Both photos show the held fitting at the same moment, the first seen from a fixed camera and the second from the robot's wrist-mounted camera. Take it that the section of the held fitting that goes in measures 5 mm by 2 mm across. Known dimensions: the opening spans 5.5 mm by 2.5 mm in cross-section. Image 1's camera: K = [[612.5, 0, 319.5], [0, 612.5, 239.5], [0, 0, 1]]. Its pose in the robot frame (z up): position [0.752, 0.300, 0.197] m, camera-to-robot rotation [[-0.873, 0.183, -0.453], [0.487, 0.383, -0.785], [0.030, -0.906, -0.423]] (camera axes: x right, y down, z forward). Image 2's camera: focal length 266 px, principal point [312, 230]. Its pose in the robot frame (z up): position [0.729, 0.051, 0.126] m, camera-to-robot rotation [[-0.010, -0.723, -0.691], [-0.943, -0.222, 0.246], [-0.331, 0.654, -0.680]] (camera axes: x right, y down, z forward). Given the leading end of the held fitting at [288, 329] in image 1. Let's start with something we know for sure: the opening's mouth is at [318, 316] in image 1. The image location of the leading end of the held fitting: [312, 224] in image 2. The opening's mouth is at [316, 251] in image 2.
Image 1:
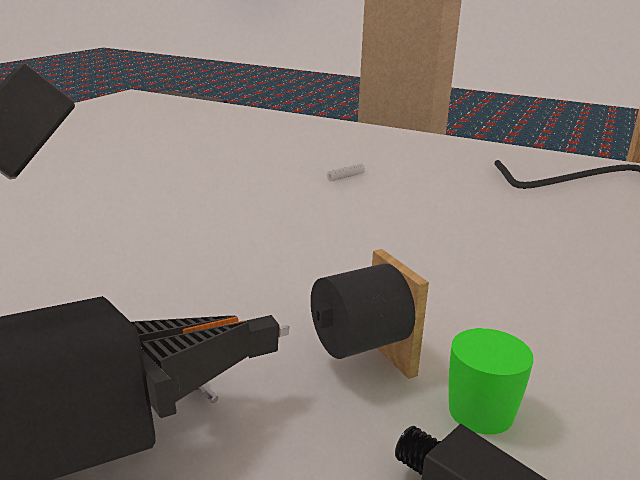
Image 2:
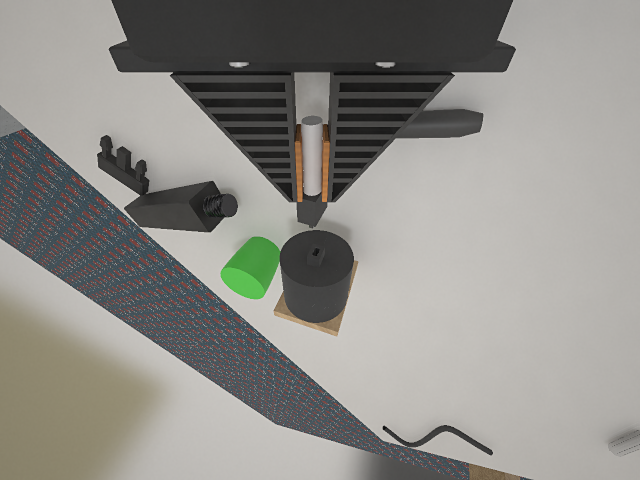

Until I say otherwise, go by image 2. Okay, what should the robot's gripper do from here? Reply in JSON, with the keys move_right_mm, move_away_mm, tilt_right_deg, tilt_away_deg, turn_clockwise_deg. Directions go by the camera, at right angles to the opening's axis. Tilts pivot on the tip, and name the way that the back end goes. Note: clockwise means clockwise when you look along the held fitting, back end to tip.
{"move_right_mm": 1.8, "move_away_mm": -1.9, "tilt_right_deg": 1, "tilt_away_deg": 2, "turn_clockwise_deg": -3}
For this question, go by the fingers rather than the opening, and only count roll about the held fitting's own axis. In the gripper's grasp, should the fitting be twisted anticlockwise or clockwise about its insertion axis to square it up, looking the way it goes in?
Anticlockwise
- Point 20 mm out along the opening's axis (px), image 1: [280, 326]
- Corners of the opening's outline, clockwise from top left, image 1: [317, 310], [319, 313], [319, 322], [316, 320]
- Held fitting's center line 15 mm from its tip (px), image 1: [258, 336]
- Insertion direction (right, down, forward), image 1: [0.88, -0.18, 0.44]
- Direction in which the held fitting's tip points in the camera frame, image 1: [0.88, -0.15, 0.46]
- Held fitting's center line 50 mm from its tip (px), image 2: [311, 122]
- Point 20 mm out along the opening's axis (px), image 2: [316, 223]
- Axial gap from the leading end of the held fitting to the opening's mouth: 17.1 mm
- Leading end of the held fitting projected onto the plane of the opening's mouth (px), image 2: [312, 248]
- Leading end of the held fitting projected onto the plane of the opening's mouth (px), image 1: [320, 321]
